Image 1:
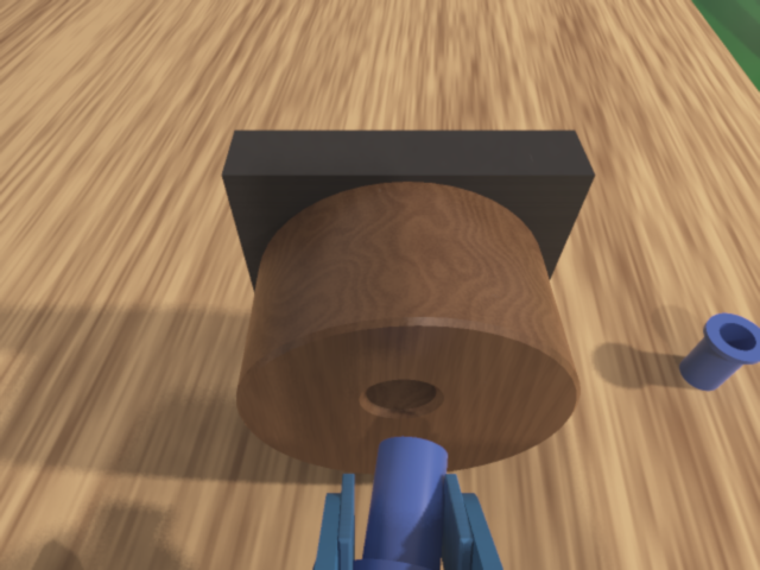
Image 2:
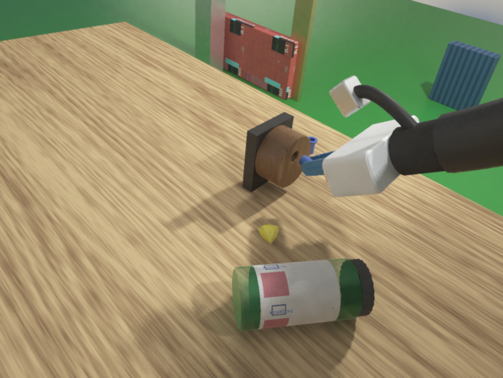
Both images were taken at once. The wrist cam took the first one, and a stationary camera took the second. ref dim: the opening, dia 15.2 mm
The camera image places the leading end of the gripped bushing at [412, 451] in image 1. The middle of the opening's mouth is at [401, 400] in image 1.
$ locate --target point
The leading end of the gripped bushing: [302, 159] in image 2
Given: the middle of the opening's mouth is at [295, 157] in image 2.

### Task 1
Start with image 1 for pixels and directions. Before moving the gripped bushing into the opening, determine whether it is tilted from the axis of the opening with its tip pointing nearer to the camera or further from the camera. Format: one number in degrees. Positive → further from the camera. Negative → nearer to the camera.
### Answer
1

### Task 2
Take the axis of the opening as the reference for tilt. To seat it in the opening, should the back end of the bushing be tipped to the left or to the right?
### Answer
right

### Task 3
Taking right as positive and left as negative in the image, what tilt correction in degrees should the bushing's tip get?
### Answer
-9°

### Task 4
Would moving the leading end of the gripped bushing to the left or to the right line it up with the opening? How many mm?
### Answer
Left, 1.8 mm

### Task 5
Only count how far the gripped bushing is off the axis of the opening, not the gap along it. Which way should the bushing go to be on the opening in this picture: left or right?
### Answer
left

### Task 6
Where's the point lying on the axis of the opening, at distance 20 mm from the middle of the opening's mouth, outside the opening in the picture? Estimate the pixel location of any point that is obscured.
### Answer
[406, 497]

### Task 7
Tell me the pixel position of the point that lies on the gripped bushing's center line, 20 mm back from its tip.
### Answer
[401, 562]

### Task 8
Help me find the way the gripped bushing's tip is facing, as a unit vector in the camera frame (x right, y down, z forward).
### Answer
[0.16, -0.76, 0.64]

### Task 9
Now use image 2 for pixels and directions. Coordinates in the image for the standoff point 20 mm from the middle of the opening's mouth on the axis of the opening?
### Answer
[307, 163]

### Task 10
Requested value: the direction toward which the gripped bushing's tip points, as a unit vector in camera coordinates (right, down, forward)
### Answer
[-0.65, -0.50, 0.57]

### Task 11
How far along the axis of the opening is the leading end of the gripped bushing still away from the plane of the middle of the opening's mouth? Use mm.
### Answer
11.3 mm

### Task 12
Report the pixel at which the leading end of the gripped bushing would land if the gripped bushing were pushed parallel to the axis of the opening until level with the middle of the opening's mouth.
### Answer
[295, 156]

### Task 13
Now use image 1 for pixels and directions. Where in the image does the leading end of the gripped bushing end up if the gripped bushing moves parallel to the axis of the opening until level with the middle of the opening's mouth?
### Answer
[409, 400]

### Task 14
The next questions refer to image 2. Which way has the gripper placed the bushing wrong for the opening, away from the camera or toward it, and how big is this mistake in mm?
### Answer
Away from the camera, 1.4 mm.

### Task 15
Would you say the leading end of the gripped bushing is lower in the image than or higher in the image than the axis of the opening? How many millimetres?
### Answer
Higher, 1.2 mm

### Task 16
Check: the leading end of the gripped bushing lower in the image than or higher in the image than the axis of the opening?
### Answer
Higher
